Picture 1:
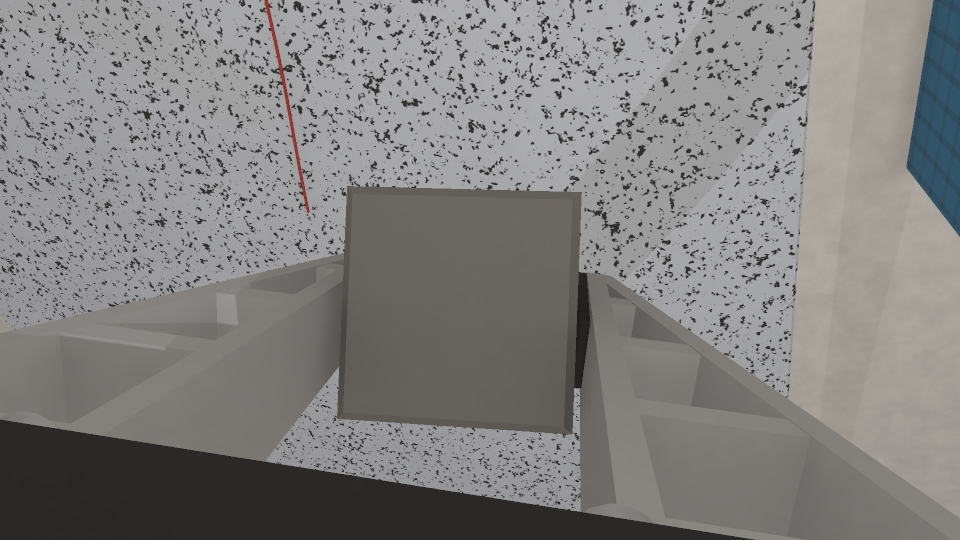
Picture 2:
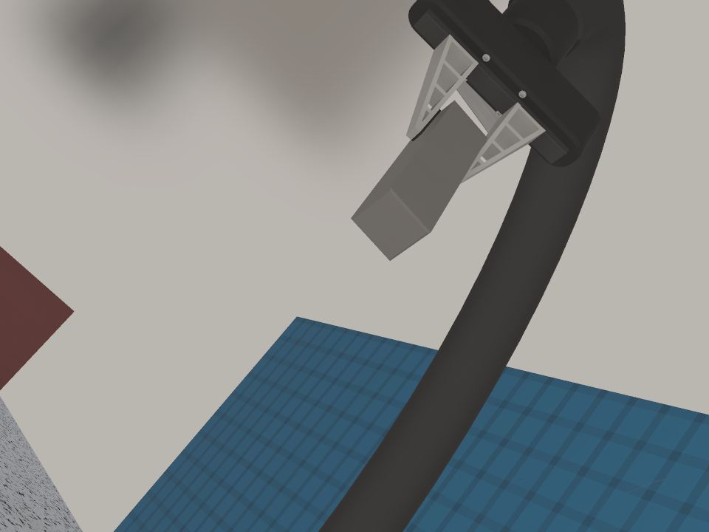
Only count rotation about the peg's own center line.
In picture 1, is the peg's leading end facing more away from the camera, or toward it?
away

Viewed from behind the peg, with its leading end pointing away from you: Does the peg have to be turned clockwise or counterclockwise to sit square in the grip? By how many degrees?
5 degrees clockwise
